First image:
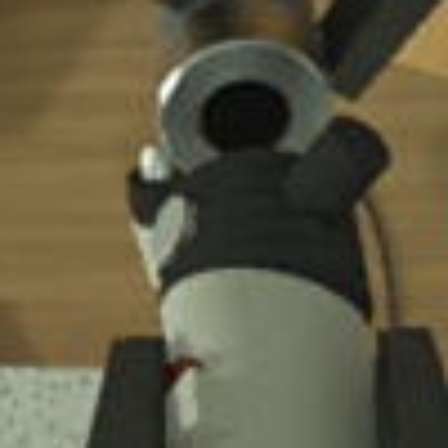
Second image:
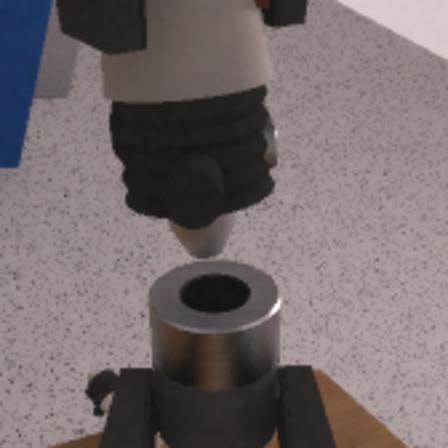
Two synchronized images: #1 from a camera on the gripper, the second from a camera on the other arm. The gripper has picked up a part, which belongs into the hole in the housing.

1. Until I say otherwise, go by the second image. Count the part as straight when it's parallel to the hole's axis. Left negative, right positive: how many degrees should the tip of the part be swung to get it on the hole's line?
-5°
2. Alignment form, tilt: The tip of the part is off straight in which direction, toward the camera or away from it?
The tip is off straight by 6° toward the camera.
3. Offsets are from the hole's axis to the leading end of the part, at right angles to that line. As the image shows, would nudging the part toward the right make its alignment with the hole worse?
No
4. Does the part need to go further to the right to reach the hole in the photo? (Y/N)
Y
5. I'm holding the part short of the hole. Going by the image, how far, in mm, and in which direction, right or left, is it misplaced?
1 mm, left
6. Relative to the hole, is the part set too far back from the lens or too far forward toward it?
Too far back from the lens, 2 mm.
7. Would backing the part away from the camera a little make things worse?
Yes
